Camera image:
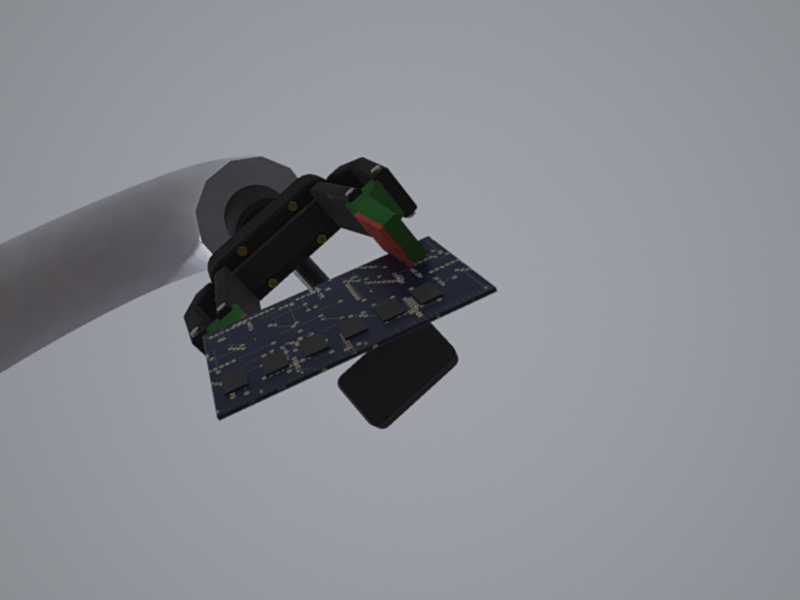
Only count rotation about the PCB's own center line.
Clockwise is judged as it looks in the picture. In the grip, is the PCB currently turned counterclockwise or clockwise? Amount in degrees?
18° clockwise

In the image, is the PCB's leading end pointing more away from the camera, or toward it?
toward
